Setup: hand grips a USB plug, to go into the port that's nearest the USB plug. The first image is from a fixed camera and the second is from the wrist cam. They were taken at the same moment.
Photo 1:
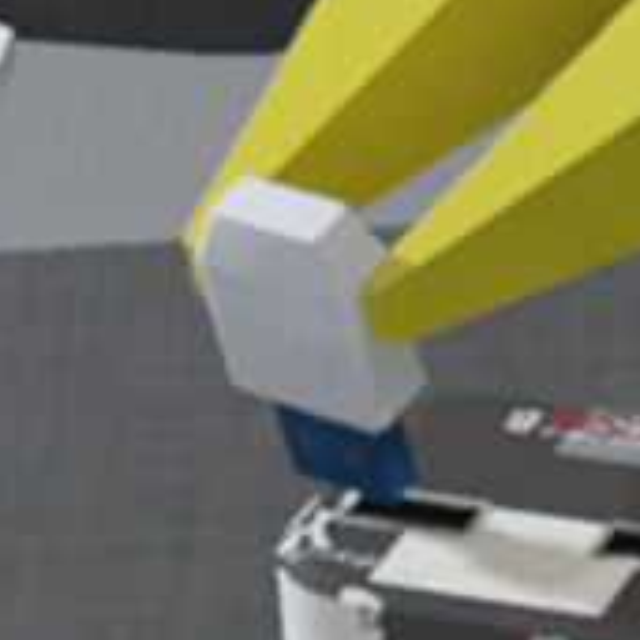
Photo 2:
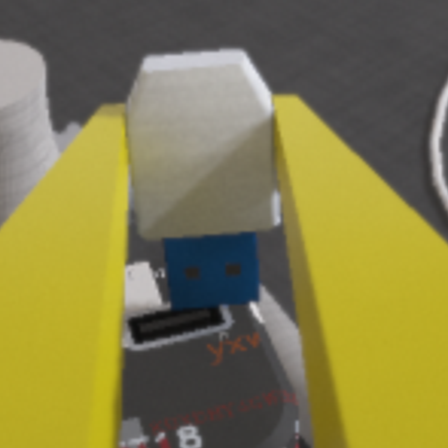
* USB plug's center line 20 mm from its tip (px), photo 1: (311, 322)
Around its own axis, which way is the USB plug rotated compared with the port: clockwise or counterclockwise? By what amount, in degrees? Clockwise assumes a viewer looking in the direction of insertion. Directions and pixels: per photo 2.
14° clockwise
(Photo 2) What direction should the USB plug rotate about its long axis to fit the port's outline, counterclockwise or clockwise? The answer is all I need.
counterclockwise
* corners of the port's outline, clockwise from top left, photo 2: (125, 318), (215, 297), (226, 324), (134, 345)
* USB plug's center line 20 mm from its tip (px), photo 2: (203, 165)
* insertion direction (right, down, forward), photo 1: [0.14, 0.86, 0.49]
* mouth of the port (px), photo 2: (175, 321)
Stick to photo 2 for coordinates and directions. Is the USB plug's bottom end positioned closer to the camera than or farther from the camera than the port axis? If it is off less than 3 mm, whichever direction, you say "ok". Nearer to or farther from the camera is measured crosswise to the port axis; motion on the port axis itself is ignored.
ok
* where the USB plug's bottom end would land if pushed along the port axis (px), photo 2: (216, 313)
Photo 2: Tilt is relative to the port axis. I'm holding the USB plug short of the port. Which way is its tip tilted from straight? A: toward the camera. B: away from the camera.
A
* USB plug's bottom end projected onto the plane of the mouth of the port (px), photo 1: (359, 502)
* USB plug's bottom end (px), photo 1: (357, 476)
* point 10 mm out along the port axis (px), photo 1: (405, 421)
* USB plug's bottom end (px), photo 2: (215, 298)
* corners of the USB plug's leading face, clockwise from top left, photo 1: (320, 445), (420, 477), (394, 508), (293, 475)
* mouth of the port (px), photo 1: (413, 512)
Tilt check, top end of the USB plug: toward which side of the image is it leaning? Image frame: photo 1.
Left
